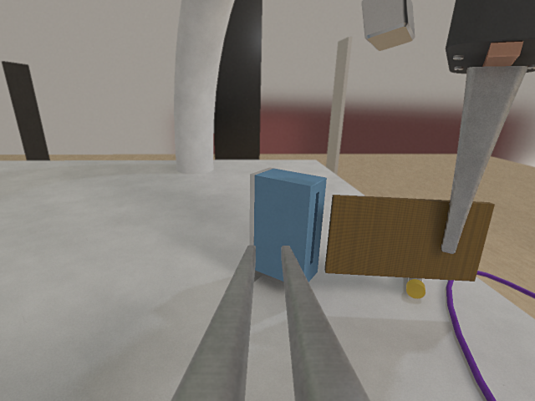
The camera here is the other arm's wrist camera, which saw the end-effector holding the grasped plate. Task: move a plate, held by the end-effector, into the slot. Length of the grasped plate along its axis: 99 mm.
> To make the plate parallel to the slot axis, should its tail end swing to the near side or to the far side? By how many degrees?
near side, 28 degrees
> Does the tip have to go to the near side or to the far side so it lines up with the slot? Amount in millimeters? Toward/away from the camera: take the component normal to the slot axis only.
far side, 4 mm
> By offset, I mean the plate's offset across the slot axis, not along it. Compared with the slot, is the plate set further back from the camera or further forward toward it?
Further forward
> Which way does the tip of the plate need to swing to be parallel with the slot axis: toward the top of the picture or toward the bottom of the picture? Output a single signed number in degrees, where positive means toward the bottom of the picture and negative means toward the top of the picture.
-13
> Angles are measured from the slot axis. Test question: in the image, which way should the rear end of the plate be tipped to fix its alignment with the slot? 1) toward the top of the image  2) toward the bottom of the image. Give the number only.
2
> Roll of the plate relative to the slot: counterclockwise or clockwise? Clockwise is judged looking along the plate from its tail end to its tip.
clockwise
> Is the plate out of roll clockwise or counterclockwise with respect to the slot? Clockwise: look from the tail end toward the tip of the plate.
clockwise
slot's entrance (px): (314, 229)
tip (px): (328, 234)
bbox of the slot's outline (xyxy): [309, 191, 319, 265]
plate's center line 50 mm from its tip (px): (405, 238)
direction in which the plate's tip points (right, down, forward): [-1.00, -0.05, 0.02]
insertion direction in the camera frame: [-0.84, -0.20, 0.50]
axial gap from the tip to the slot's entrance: 12 mm
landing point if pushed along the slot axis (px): (312, 230)
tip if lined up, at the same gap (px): (330, 234)
